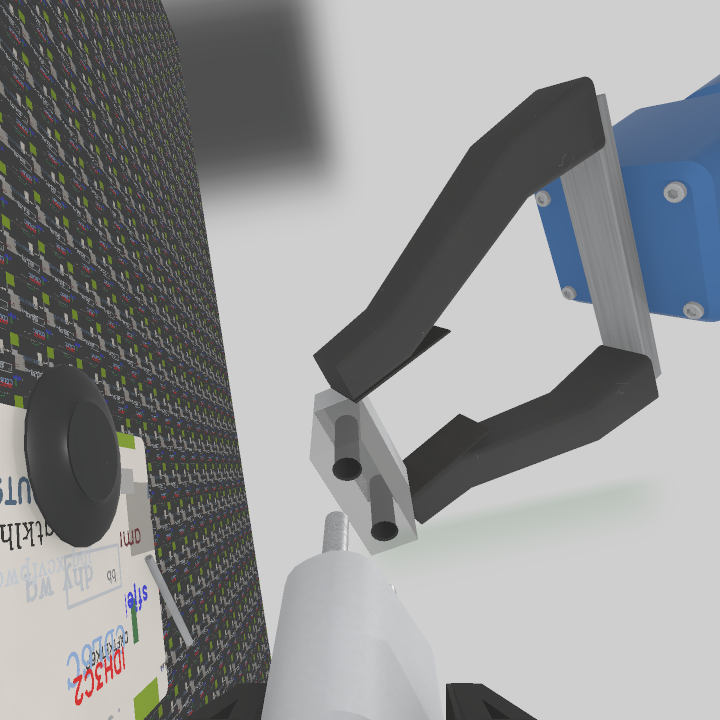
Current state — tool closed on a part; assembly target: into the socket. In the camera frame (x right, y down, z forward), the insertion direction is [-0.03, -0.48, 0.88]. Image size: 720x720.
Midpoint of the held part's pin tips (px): (361, 555)
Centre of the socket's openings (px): (366, 501)
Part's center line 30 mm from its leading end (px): (362, 712)
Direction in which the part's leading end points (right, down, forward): [0.00, -0.36, 0.93]
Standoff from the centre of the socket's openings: 12.0 mm
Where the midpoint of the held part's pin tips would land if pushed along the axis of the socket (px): (359, 509)
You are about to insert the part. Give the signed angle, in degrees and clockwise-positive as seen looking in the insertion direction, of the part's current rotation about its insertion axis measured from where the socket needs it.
-4°
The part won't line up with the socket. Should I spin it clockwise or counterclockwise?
Spin it 4° clockwise.
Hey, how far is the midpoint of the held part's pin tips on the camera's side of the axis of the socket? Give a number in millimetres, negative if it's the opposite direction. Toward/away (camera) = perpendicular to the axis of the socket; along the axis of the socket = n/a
-2.1
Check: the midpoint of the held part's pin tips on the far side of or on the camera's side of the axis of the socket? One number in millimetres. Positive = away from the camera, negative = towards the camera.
2.1
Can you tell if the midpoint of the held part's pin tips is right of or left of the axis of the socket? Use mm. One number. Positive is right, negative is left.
-1.5
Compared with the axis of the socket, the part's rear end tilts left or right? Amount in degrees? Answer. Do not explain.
Left, 1 degree
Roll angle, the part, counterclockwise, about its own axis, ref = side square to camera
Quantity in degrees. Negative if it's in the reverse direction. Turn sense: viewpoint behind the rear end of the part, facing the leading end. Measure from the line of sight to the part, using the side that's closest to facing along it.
28
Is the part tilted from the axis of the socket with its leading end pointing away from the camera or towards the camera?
Away
